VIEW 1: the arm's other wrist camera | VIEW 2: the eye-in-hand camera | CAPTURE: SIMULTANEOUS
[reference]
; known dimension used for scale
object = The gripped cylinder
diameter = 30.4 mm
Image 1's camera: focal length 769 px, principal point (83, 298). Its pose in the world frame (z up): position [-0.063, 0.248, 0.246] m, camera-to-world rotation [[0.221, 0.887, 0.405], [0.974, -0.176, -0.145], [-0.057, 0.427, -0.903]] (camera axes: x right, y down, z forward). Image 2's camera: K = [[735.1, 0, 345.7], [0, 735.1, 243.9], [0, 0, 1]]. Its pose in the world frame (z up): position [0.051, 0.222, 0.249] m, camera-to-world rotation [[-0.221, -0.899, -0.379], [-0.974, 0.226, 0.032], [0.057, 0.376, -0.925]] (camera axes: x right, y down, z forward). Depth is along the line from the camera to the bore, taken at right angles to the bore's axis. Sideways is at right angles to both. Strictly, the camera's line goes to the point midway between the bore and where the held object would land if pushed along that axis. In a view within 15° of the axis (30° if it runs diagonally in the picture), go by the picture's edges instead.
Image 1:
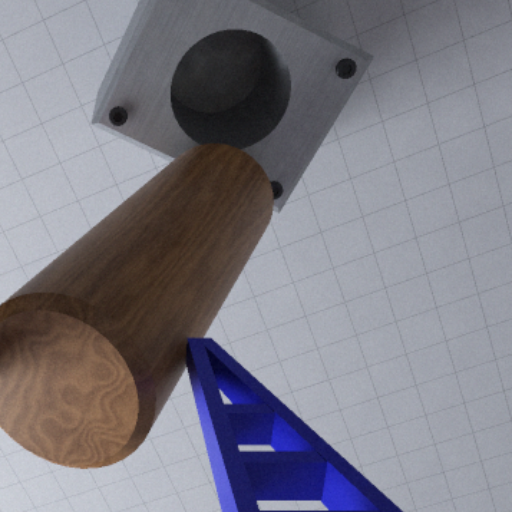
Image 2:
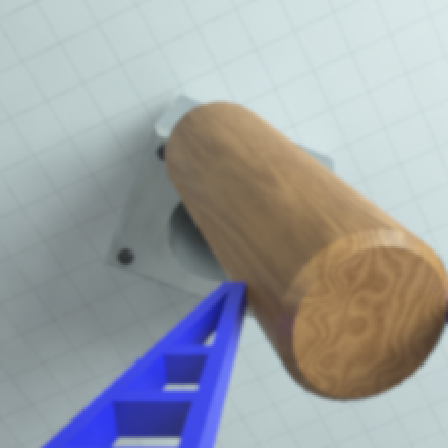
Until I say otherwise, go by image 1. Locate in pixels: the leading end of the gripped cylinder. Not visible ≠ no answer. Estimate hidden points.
(216, 198)
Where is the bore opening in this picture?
(230, 92)
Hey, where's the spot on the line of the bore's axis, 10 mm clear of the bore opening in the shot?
(235, 99)
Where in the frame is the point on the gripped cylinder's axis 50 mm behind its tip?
(161, 264)
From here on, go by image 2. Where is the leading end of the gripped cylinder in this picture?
(218, 154)
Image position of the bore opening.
(219, 235)
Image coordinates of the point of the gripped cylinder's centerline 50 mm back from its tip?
(271, 212)
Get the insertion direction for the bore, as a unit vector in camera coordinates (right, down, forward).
[-0.06, -0.38, 0.92]
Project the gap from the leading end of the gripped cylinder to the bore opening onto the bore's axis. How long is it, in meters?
0.006 m
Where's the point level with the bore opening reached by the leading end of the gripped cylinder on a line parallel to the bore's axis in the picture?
(220, 148)
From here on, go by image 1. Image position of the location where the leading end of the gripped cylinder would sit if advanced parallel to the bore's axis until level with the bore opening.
(214, 191)
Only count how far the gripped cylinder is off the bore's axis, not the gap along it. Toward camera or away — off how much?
23 mm away from the camera.
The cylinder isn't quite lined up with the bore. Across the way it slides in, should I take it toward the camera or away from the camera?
toward
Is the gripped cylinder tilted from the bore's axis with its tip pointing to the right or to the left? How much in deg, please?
right, 17°
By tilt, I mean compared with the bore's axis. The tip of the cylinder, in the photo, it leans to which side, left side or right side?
right
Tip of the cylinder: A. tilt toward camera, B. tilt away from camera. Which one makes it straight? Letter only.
A
